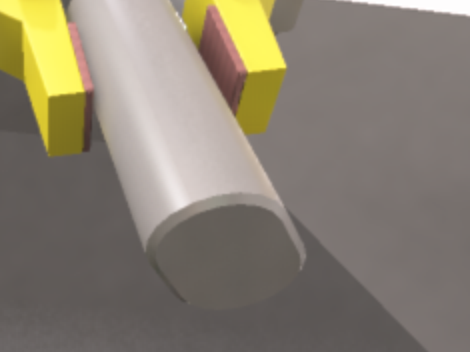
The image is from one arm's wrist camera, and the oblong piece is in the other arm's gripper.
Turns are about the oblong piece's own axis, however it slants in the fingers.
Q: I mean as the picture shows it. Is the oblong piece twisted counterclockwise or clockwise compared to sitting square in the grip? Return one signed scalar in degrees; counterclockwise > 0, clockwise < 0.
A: 26

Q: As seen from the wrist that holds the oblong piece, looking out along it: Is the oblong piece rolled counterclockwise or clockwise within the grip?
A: Clockwise
